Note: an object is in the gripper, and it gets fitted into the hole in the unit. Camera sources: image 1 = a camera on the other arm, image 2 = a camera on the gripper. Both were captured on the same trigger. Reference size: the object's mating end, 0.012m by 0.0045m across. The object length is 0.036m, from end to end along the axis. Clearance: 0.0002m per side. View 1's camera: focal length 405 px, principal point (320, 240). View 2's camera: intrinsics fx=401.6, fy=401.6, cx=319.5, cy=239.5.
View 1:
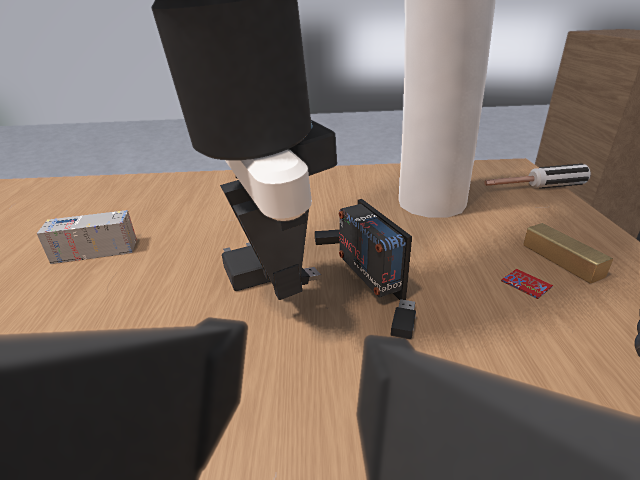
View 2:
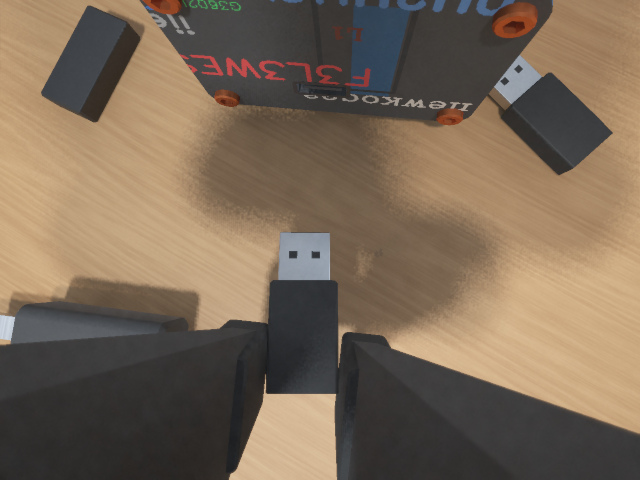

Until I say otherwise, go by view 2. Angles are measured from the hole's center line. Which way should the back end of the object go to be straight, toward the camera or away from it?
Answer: Away from the camera, by 13°.
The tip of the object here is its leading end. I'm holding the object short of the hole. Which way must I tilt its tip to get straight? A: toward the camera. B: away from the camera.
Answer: A
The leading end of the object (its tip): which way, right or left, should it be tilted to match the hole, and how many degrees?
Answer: Right, 5°
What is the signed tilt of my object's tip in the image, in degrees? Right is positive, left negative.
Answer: -5°
